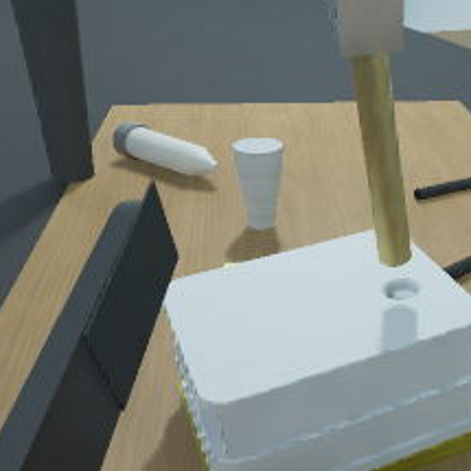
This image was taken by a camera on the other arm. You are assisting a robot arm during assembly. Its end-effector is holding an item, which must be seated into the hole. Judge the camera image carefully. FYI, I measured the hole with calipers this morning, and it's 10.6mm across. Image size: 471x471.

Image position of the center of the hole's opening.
[401, 288]
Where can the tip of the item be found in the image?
[395, 260]
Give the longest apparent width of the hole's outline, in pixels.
34
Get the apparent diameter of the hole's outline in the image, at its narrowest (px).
18
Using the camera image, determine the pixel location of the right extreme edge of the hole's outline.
[418, 287]
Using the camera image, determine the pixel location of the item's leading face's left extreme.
[382, 262]
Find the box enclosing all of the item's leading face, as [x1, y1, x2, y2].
[382, 254, 408, 267]
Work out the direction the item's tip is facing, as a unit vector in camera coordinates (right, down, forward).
[0.09, 0.89, 0.44]
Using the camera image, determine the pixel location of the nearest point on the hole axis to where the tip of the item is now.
[399, 258]
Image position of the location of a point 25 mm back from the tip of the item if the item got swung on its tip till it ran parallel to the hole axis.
[391, 183]
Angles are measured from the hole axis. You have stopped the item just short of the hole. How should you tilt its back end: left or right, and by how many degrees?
Right, 4°
